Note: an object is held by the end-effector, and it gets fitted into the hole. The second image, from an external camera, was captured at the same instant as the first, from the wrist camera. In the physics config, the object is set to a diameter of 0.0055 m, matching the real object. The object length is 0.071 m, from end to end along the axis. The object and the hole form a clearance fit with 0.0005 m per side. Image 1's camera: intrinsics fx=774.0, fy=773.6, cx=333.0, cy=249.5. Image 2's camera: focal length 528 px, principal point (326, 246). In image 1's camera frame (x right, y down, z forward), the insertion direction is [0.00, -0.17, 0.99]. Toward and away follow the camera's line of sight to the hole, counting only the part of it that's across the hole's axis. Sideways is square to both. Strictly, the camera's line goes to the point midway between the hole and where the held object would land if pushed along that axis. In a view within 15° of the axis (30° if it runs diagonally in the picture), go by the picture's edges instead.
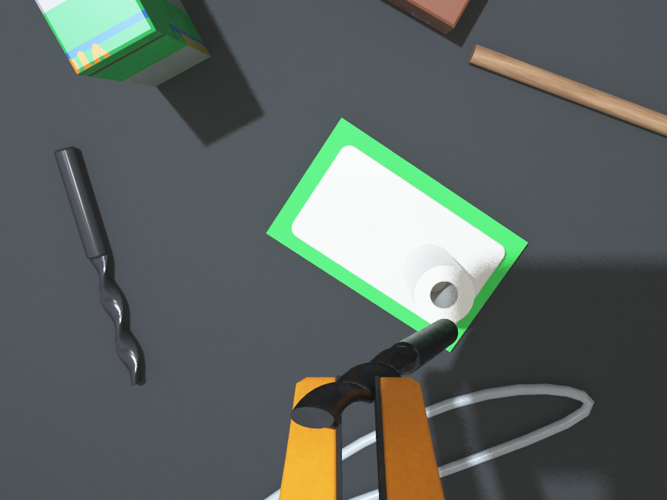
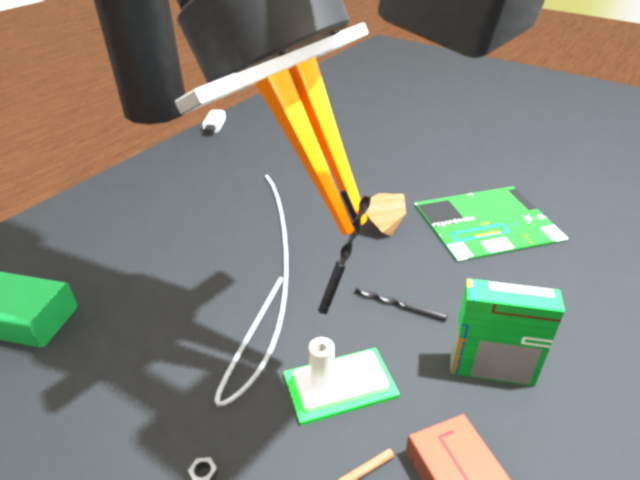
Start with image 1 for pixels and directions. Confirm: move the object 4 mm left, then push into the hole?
No. That move goes the wrong way. Tilt the object's rear end 14.0° right and 16.7° away from the camera, pivoting on its leading end. Move the object 4 mm right. Then slide it straight in.
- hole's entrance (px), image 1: (444, 295)
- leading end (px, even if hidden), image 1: (445, 331)
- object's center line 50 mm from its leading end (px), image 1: (369, 380)
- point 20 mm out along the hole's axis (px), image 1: (458, 317)
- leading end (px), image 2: (322, 312)
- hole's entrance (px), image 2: (321, 347)
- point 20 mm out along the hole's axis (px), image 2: (321, 322)
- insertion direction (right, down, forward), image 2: [0.00, 0.78, 0.62]
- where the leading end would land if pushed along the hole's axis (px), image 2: (322, 342)
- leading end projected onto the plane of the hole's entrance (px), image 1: (430, 302)

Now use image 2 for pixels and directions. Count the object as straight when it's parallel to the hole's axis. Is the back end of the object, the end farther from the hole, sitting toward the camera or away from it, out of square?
Away from it

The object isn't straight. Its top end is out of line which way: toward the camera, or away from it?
away

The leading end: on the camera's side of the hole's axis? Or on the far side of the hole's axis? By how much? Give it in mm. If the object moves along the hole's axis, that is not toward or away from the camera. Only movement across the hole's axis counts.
far side, 4 mm

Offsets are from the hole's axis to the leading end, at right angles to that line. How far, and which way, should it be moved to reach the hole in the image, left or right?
1 mm left

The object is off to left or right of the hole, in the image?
Right

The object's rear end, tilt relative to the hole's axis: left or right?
right

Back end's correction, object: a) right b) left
b
